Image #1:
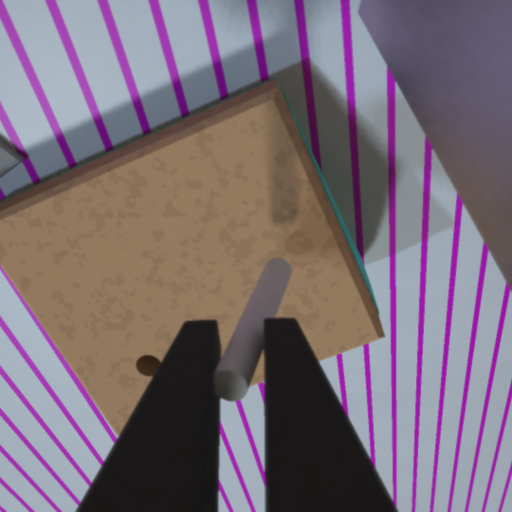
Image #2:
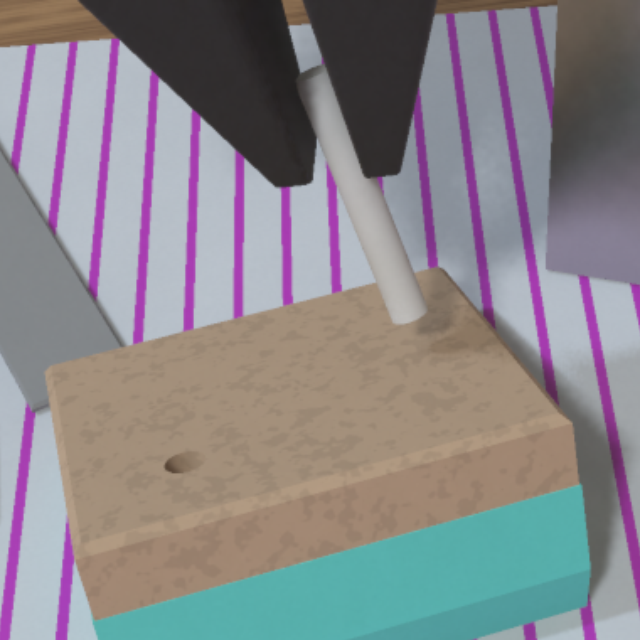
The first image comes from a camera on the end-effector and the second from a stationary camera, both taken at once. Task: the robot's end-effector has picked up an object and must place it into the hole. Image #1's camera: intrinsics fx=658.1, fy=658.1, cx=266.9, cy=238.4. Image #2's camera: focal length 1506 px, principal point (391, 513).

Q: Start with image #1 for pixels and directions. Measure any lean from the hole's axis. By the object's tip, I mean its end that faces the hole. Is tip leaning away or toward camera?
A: toward
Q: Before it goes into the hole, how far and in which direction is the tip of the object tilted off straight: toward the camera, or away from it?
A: 2° toward the camera
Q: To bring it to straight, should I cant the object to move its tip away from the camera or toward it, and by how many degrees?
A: Tip away from the camera, 2°
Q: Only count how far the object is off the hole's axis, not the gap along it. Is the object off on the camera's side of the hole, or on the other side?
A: the camera's side
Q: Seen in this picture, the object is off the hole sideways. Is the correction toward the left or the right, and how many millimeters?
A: Toward the left, 25 mm
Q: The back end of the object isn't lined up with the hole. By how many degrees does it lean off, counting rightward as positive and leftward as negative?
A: -12°
